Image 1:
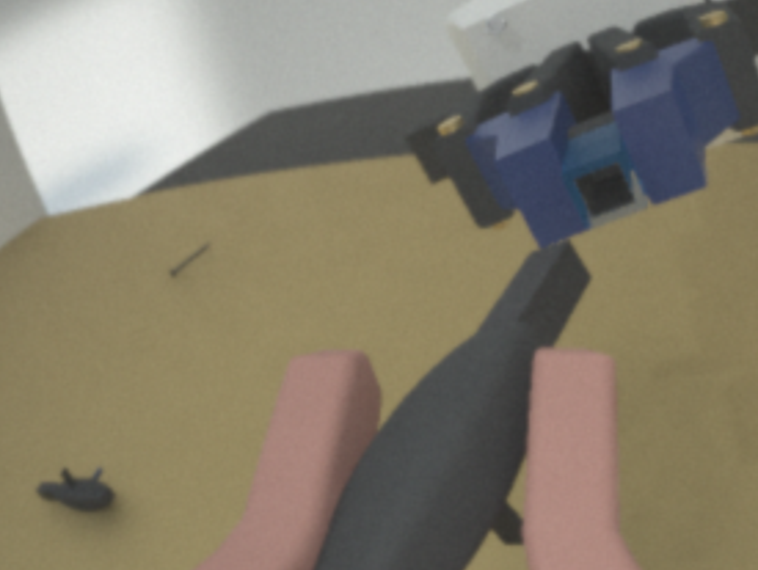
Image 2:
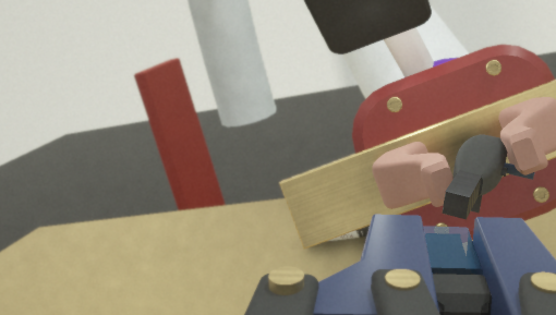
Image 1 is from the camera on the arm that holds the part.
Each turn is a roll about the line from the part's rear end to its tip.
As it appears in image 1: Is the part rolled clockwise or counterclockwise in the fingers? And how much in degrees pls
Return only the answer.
30 deg counterclockwise
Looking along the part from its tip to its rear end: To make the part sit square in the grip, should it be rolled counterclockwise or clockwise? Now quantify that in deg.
30 deg counterclockwise
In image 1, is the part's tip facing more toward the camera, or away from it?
Away
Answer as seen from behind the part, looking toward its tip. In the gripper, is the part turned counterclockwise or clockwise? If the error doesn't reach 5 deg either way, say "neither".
Counterclockwise
